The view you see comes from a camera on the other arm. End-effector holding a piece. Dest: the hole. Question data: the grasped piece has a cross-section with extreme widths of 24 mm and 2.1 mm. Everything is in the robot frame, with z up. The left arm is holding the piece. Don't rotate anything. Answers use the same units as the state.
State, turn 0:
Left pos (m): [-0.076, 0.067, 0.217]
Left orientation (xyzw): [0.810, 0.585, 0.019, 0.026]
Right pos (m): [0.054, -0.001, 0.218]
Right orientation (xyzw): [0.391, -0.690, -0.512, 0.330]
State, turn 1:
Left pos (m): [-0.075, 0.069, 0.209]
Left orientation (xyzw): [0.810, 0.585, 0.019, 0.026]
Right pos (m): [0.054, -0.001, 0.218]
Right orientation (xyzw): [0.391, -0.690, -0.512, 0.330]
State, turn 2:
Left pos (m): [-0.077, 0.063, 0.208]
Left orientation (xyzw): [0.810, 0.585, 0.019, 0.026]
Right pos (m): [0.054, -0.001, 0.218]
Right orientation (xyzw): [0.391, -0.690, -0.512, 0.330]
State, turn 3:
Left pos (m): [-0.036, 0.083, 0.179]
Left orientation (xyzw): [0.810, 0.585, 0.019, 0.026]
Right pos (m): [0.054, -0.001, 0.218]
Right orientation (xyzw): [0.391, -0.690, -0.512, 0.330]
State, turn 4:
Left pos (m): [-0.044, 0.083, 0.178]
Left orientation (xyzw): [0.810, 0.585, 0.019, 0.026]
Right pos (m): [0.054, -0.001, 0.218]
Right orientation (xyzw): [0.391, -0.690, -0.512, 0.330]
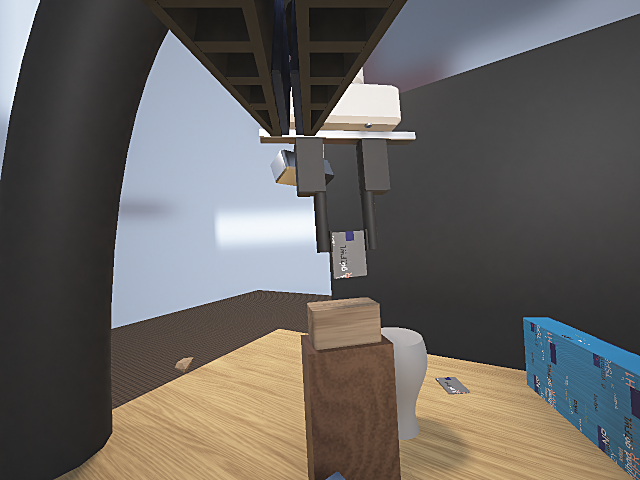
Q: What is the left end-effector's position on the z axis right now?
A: 0.178
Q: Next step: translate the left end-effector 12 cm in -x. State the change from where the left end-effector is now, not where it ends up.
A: [-0.120, 0.000, 0.000]
